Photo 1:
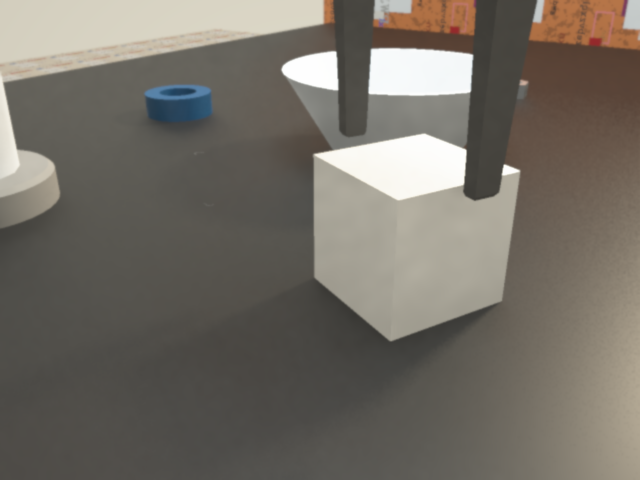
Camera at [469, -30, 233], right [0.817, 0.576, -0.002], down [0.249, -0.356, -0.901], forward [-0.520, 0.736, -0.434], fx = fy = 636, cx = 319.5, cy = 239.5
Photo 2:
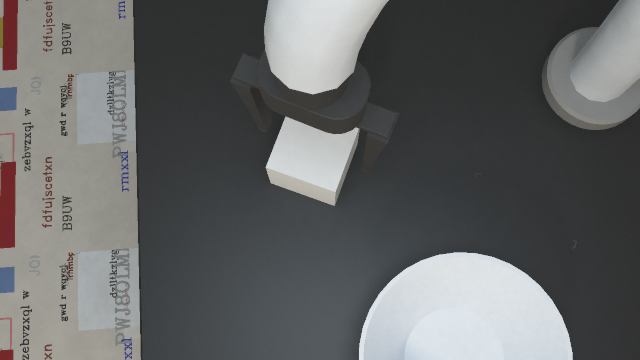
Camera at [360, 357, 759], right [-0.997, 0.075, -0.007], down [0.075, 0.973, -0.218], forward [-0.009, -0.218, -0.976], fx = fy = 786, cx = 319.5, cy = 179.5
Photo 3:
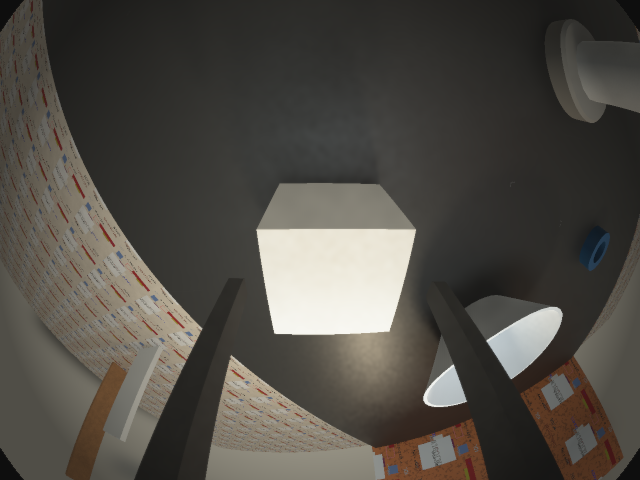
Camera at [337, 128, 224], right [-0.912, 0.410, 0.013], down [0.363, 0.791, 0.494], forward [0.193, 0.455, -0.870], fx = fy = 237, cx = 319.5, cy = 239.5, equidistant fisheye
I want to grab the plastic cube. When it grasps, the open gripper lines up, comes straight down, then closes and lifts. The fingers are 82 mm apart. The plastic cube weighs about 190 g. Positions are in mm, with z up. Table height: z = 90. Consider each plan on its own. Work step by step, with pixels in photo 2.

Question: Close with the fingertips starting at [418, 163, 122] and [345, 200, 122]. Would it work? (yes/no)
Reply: Open fingertips: [240, 125] and [330, 161]
Their height above the table: 32 mm
Way in: a finger hits the plastic cube at [332, 148].
Answer: no

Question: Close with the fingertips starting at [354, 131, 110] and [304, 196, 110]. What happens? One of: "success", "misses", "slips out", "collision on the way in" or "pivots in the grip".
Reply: Open fingertips: [312, 89] and [377, 156]
Their height above the table: 20 mm
Way in: clear.
The fingers overlap it by 40 mm from their tips.
They meet a corner or a slope.
That's too steep for friction to hold.
Answer: slips out
